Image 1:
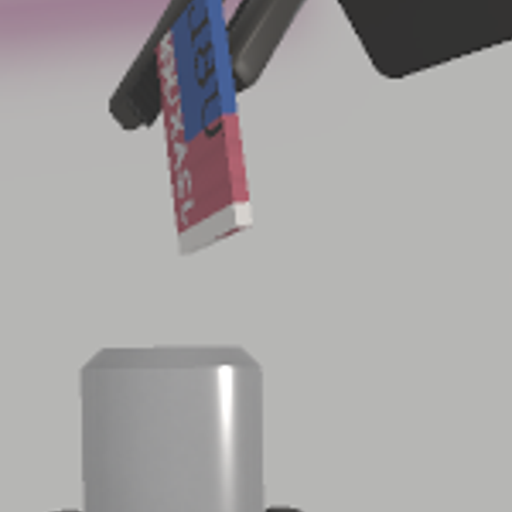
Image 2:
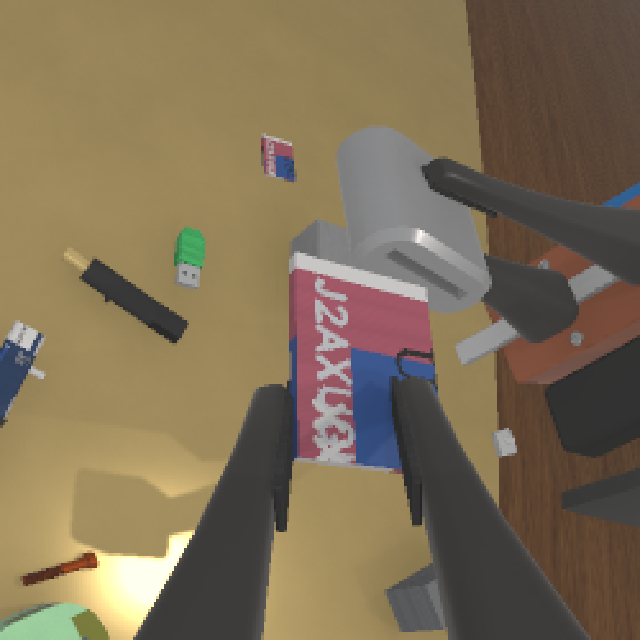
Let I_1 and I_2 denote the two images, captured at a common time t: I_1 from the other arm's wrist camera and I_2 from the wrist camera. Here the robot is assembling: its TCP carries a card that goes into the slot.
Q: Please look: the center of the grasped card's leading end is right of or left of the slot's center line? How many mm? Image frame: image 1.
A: Right, 3.8 mm
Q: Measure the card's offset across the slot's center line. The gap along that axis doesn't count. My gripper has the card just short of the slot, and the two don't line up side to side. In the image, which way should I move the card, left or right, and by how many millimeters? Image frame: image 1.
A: Left, 3.8 mm
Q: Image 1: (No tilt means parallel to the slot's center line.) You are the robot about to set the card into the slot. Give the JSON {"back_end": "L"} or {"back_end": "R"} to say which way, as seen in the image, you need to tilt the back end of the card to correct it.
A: {"back_end": "R"}
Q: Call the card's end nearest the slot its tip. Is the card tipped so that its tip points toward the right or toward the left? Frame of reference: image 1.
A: Its tip points toward the right.
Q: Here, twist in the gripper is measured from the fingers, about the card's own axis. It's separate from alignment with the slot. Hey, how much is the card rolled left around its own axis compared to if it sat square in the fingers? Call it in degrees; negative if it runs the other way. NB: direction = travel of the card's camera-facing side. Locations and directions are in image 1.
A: +31
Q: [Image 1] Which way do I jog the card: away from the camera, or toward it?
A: toward
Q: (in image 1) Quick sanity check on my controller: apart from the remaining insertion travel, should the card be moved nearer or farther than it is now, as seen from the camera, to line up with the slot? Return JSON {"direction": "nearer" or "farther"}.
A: {"direction": "nearer"}
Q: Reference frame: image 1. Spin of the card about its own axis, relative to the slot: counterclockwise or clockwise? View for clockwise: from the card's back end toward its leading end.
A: Counterclockwise
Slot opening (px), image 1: [182, 350]
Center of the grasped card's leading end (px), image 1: [213, 241]
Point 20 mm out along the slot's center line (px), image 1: [179, 159]
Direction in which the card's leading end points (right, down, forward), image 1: [0.12, 0.99, -0.06]
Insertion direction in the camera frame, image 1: [0.02, 1.00, -0.06]
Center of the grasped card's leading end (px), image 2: [360, 273]
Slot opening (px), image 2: [429, 275]
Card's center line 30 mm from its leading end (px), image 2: [372, 454]
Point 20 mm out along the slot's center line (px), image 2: [448, 362]
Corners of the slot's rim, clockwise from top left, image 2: [384, 256], [394, 249], [469, 293], [459, 299]
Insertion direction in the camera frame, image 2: [-0.11, -0.76, 0.64]
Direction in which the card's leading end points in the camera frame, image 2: [-0.04, -0.81, 0.58]
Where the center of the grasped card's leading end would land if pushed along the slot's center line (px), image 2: [349, 203]
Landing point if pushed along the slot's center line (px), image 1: [215, 353]
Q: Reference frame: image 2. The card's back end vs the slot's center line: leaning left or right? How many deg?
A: Left, 5°
